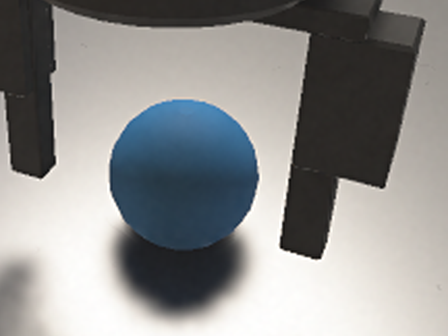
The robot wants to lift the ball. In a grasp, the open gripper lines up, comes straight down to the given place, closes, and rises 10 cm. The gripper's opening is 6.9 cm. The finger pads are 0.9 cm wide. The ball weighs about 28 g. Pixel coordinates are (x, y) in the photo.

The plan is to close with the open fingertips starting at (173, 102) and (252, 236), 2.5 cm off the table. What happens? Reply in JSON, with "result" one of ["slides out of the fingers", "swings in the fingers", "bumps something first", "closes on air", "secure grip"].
{"result": "secure grip"}
